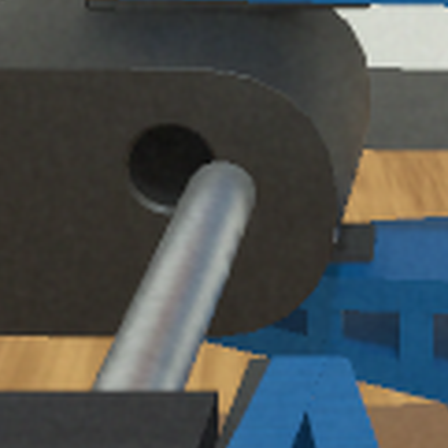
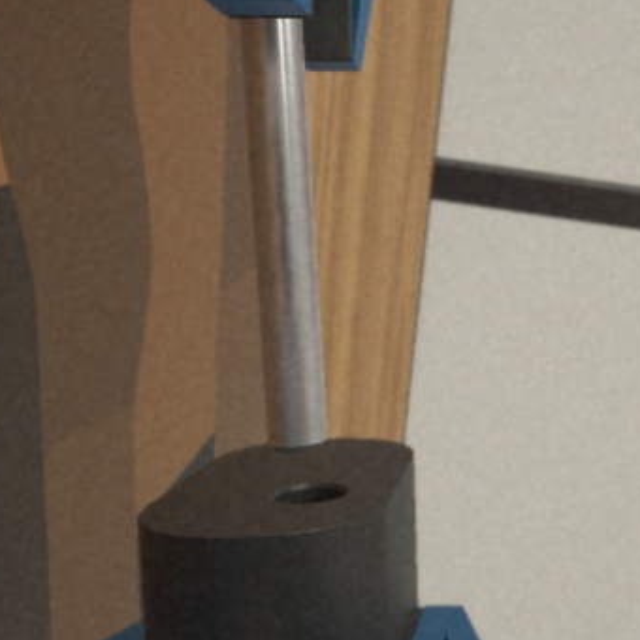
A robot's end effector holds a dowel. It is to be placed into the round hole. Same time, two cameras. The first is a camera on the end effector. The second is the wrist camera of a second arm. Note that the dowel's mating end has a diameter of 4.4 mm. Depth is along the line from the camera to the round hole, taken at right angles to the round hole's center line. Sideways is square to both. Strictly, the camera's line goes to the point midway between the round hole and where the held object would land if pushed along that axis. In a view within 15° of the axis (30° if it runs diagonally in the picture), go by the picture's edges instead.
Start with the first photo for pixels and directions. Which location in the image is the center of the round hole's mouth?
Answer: (170, 168)
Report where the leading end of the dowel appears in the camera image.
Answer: (223, 190)
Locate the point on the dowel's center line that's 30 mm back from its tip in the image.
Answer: (117, 439)
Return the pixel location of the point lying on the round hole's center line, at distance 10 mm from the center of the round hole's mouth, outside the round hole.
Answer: (135, 228)
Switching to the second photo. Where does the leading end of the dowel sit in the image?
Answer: (298, 448)
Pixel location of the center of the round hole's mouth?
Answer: (309, 492)
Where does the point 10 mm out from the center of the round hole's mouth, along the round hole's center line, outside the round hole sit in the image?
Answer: (304, 372)
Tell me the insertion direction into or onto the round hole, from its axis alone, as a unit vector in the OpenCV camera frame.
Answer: [0.01, 1.00, 0.09]
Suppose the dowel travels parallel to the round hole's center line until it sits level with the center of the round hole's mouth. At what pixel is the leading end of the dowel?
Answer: (300, 508)
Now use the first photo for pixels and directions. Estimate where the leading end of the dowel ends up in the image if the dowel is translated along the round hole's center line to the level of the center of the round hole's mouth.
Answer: (236, 163)
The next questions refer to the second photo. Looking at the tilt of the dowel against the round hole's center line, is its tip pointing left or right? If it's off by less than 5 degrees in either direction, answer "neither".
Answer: neither
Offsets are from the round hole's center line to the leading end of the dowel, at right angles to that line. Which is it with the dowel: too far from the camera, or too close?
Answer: Too close to the camera, 4 mm.
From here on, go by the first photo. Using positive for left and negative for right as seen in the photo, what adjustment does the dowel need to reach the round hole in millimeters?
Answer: +4 mm
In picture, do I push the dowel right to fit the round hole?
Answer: No
